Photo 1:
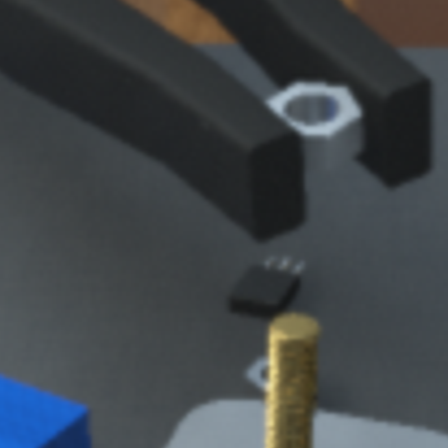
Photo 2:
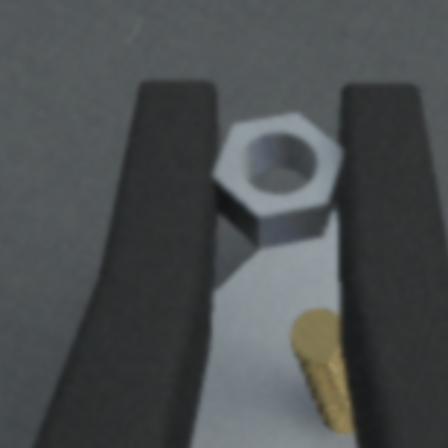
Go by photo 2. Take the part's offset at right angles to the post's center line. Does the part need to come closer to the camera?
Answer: Yes.
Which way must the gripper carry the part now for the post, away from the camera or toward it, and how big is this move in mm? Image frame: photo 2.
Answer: Toward the camera, 3 mm.
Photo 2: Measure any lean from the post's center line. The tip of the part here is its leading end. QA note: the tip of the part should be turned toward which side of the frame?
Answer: Right
